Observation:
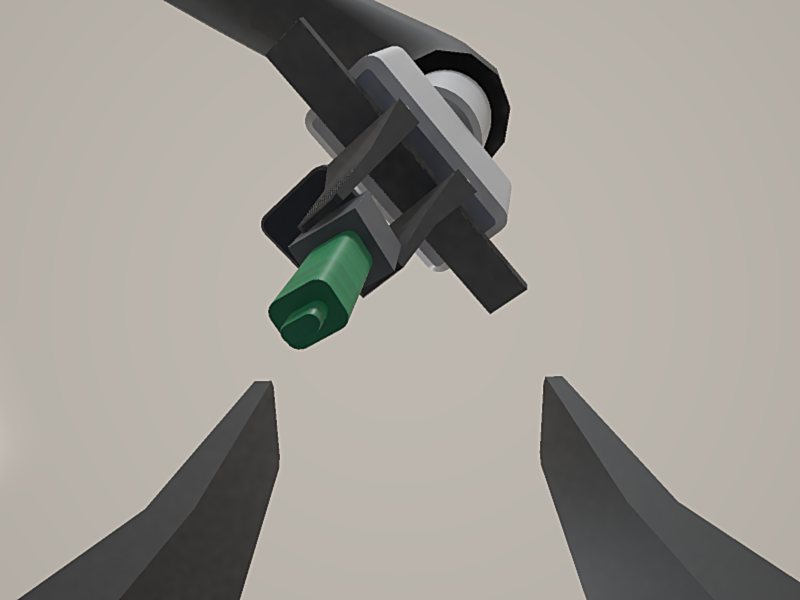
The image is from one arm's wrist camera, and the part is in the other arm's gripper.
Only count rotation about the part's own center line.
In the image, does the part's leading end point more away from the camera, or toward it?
toward
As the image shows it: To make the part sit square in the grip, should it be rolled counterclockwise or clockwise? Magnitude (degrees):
counterclockwise, 10°
